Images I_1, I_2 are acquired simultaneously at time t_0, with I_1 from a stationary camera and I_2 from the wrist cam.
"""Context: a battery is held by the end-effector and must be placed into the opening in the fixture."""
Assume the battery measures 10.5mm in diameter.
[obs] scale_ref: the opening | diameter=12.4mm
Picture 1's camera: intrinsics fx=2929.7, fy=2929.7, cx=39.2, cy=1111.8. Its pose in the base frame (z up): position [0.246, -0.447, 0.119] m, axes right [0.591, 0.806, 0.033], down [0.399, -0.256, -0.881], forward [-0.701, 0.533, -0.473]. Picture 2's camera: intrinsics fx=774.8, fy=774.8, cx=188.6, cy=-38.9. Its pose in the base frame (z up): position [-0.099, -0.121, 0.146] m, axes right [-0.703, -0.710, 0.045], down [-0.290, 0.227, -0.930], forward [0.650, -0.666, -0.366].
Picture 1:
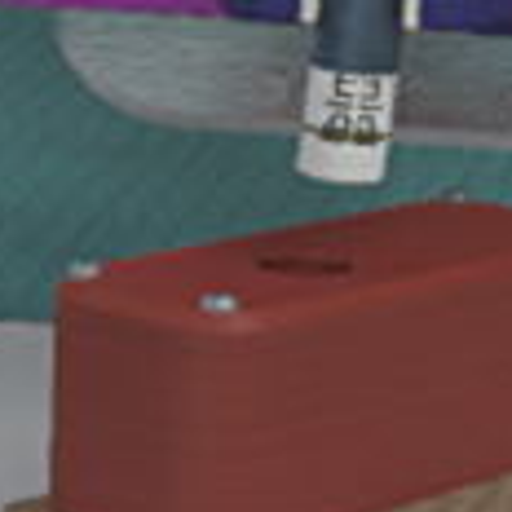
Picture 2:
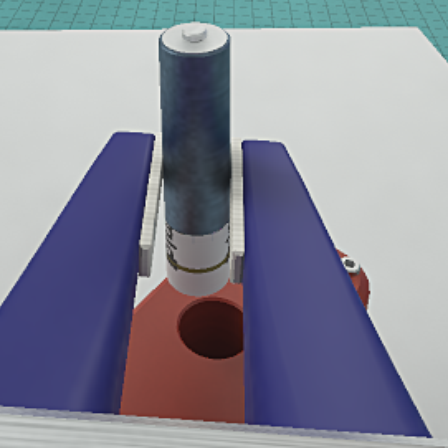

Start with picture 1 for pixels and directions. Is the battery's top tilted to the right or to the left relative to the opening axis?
Right
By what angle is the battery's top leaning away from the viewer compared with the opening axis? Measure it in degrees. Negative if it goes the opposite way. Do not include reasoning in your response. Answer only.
0
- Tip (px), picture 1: (339, 175)
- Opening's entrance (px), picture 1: (305, 264)
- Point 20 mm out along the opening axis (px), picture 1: (317, 97)
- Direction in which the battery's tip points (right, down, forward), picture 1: [-0.10, 0.88, 0.47]
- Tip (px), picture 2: (198, 273)
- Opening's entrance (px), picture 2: (215, 326)
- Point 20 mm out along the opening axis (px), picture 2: (222, 232)
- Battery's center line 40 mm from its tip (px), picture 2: (195, 61)
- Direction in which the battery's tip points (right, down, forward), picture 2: [0.02, 0.93, 0.38]
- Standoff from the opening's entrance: 11.0 mm
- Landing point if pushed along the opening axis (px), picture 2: (195, 324)
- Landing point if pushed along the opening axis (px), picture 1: (332, 266)
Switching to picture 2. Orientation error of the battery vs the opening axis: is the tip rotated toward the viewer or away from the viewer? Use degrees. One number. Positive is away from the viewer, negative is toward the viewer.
1
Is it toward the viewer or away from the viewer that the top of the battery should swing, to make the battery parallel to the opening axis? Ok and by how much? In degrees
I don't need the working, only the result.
Away, 1 degree
